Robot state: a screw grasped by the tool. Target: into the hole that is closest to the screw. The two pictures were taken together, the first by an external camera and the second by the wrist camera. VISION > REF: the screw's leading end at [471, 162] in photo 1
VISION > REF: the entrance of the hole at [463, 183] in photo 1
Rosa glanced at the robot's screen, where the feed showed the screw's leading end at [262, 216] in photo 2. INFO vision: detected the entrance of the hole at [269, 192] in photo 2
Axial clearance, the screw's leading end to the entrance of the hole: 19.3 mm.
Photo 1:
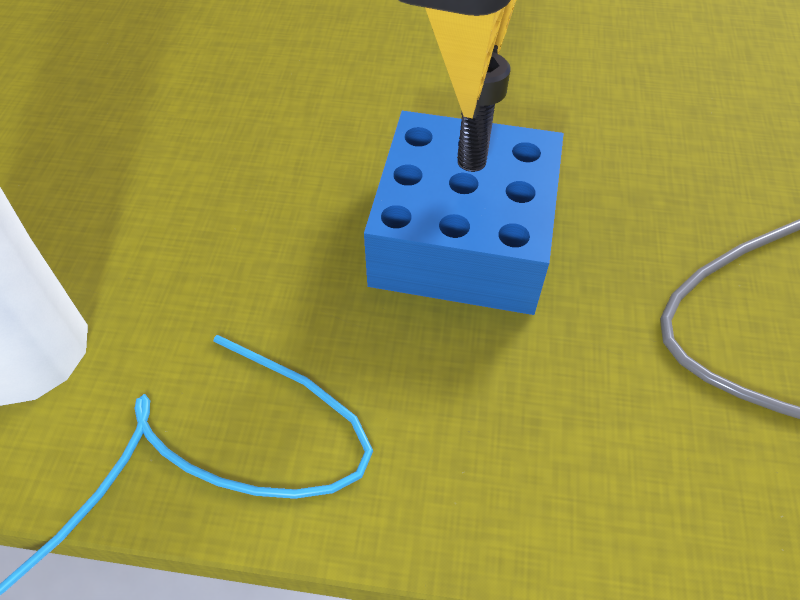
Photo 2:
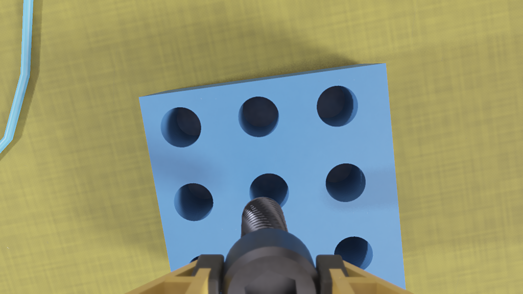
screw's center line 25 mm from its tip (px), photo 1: [476, 124]
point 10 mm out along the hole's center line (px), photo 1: [465, 170]
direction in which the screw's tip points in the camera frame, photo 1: [-0.02, 0.61, 0.79]
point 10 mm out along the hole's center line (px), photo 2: [269, 199]
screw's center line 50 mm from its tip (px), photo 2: [269, 278]
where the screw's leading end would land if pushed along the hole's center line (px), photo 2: [263, 200]
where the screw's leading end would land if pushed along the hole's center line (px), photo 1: [468, 187]

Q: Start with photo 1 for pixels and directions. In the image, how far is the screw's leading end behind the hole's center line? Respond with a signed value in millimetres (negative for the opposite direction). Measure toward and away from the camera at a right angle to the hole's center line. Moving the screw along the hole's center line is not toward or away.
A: -3.1

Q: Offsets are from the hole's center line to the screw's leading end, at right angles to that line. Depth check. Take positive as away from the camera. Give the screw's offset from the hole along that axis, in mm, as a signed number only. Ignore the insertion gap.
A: -3.1

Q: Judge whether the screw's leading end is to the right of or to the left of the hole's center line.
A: right

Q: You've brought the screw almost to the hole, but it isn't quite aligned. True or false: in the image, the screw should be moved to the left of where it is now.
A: True

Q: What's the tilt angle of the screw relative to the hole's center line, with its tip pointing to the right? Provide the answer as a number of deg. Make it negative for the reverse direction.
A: -1

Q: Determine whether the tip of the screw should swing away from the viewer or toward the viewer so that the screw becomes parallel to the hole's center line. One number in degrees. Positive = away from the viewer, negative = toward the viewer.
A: +3

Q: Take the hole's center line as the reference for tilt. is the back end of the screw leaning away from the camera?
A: yes

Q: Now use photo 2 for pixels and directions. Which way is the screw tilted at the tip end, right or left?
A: Left

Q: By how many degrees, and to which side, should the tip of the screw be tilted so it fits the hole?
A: 3° to the right
